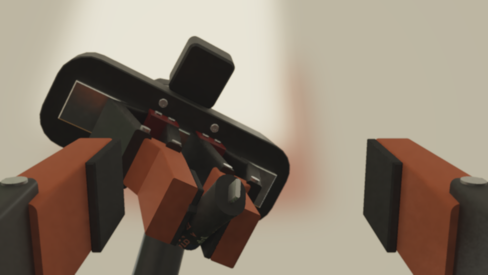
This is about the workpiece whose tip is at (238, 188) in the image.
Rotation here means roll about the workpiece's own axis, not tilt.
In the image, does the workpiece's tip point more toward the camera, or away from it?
toward
